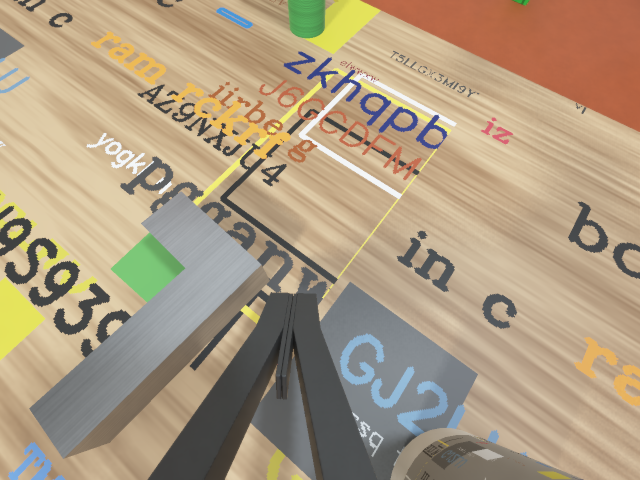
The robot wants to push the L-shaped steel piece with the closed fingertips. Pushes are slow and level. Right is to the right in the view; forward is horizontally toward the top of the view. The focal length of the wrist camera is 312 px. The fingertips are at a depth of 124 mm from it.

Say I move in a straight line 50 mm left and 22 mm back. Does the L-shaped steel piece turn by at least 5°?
Yes.
